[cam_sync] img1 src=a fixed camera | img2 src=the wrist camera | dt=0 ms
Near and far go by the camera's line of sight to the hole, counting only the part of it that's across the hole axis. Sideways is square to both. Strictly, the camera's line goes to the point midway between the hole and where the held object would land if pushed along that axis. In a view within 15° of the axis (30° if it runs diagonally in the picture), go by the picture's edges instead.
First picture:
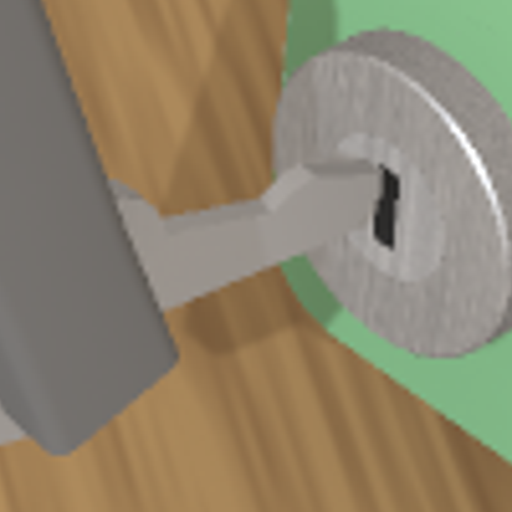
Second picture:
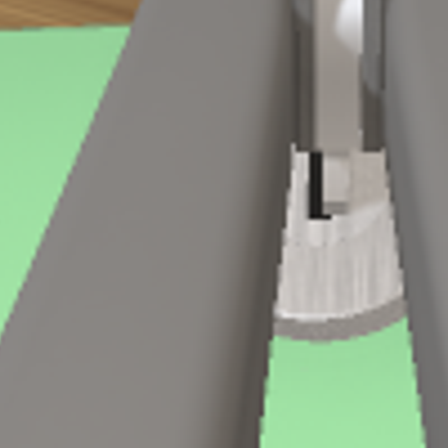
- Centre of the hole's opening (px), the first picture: (386, 207)
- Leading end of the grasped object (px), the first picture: (373, 176)
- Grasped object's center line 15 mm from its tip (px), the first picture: (238, 232)
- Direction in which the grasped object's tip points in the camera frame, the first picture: [0.83, -0.29, 0.48]
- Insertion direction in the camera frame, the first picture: [0.75, -0.35, 0.56]
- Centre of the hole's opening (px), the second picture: (320, 182)
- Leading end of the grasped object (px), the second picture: (334, 203)
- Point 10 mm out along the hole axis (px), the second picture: (308, 131)
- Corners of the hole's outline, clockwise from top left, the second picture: (309, 146), (334, 145), (331, 219), (306, 219)
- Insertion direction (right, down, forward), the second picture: [0.12, 0.58, 0.80]
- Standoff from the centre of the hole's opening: 0.3 mm
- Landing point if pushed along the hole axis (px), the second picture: (335, 205)
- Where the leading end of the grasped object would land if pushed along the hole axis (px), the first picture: (376, 175)
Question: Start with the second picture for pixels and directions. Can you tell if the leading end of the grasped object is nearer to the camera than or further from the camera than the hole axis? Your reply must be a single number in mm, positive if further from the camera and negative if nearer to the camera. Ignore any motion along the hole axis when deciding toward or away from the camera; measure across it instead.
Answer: -3.0
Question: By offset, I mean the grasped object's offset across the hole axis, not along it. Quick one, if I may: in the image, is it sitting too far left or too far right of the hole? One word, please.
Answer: right
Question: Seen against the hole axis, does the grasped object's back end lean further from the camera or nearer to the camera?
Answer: Nearer
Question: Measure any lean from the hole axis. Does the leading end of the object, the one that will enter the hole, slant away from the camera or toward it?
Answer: away
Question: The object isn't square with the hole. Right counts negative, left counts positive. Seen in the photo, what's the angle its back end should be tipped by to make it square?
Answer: 7°
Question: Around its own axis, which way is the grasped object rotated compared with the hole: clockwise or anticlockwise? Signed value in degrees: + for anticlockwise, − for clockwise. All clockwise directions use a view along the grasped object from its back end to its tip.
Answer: 2
